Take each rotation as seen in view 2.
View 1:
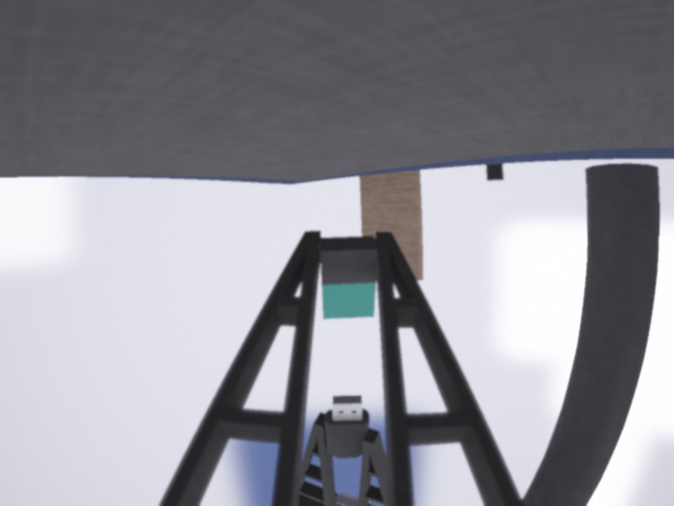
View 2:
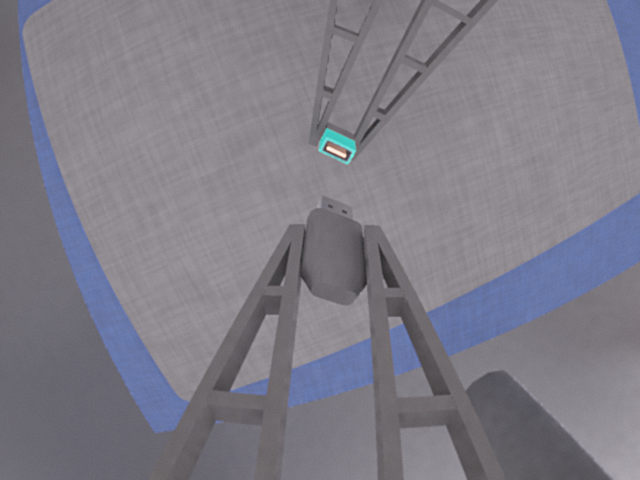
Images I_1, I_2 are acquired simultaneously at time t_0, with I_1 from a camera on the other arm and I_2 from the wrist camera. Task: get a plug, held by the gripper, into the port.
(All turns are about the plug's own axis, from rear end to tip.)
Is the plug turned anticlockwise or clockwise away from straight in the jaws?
Clockwise
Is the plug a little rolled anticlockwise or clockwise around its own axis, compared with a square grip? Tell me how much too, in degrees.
24° clockwise
